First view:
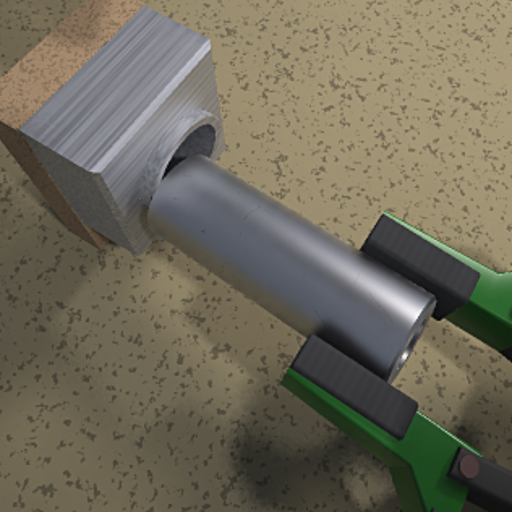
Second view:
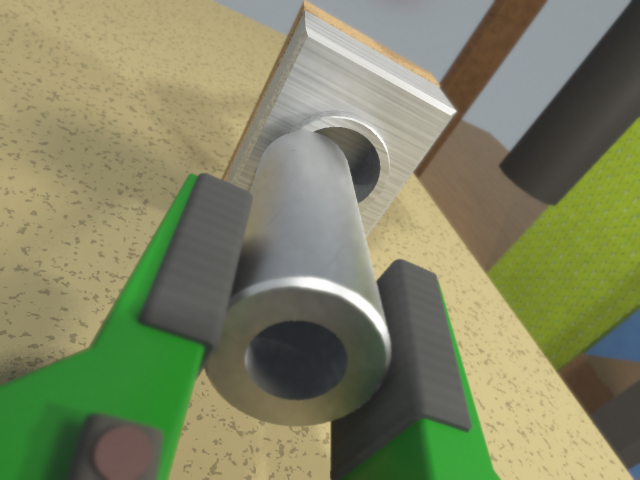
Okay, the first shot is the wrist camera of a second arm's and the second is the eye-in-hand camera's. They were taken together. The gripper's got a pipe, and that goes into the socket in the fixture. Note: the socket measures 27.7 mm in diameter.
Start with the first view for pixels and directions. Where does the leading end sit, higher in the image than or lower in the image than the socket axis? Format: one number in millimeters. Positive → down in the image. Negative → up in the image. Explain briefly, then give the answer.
Leading end at (181, 194), socket at (188, 164)
Gap along the axis ≈ 2.3 mm
Pushed straight in, it lands at (175, 191)
Its miss has a component of 29.4 px down in the image
Scale that way ≈ 3.36 px/mm
Offset = 29.4 / 3.36 = 8.8 mm
=> 8.8

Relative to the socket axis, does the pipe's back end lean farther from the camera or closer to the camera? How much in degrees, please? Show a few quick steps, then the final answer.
If it were straight, the pipe would be seen about 69° from end-on
It's seen about 61° from end-on
Its back end leans 69 - 61 = 8° closer to the camera, so its leading end points farther from the camera
=> 8 degrees closer

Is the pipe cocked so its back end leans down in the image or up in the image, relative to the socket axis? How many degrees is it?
2 degrees down
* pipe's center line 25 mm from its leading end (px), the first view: (245, 236)
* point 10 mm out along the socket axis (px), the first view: (216, 180)
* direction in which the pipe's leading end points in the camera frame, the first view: [-0.83, -0.45, 0.35]
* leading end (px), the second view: (303, 177)
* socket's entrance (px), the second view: (333, 171)
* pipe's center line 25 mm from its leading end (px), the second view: (302, 210)
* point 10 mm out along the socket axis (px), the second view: (335, 187)
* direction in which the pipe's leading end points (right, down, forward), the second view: [-0.02, -0.45, 0.89]
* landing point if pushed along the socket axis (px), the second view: (303, 173)
